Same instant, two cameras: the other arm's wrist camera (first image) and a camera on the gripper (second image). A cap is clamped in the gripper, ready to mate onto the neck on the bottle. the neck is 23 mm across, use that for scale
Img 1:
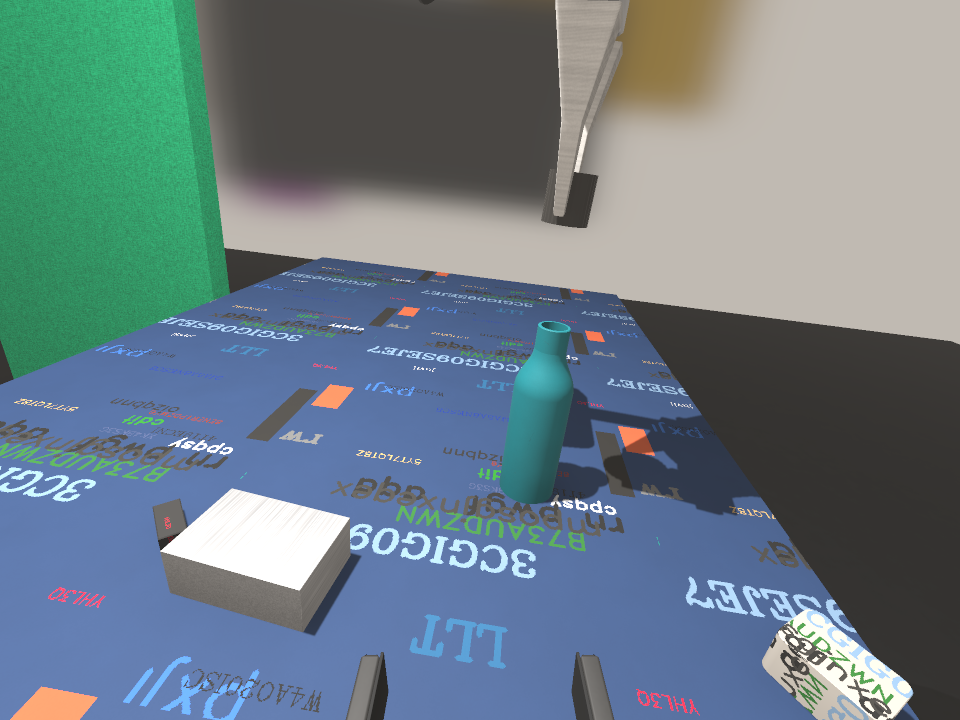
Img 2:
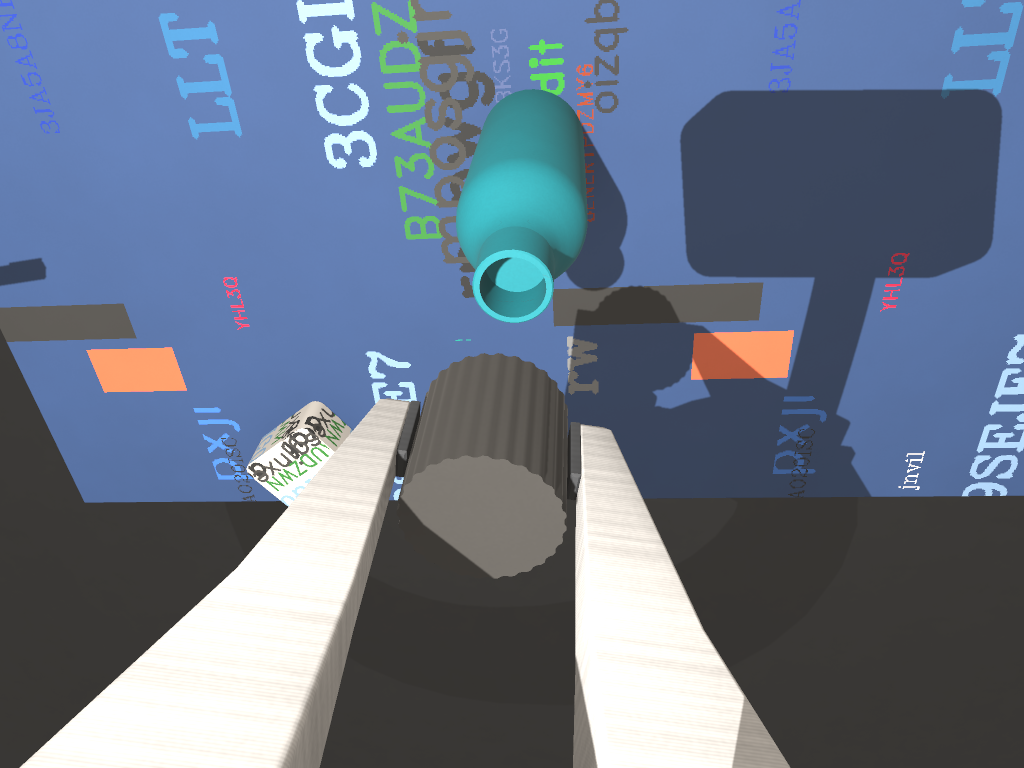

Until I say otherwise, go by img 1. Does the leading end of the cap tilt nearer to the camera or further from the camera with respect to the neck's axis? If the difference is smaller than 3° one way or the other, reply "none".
none
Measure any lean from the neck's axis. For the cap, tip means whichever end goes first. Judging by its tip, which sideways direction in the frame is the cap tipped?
Left
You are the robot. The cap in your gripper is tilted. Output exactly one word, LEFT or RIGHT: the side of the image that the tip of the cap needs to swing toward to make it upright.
RIGHT
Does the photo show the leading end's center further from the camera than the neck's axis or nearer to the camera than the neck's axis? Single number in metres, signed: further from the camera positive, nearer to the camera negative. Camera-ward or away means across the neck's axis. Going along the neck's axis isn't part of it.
0.000
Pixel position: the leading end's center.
(563, 223)
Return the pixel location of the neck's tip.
(554, 326)
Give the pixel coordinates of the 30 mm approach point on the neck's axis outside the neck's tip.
(562, 284)
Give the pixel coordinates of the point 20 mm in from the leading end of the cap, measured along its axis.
(570, 190)
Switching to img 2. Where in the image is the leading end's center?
(495, 413)
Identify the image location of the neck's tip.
(512, 288)
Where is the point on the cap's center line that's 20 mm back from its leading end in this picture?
(486, 479)
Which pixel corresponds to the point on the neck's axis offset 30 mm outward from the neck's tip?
(505, 342)
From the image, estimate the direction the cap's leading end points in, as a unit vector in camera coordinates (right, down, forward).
[0.07, -0.57, 0.82]
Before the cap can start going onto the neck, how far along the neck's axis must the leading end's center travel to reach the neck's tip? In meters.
0.068 m
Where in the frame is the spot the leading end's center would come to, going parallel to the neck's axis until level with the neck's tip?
(515, 269)
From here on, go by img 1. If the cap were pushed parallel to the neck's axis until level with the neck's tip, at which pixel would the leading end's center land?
(546, 324)
